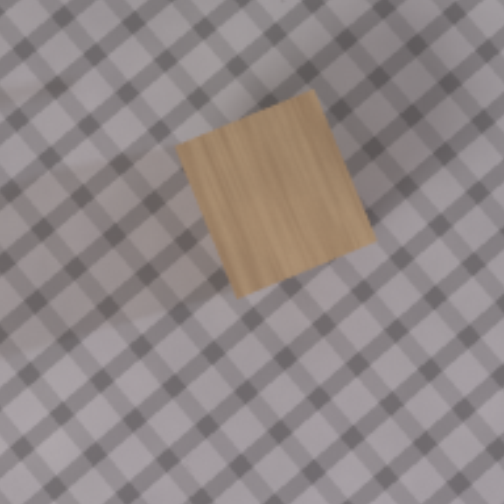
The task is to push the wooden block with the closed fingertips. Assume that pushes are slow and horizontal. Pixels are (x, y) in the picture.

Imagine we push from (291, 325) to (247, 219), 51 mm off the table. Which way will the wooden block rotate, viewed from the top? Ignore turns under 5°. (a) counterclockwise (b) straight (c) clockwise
c
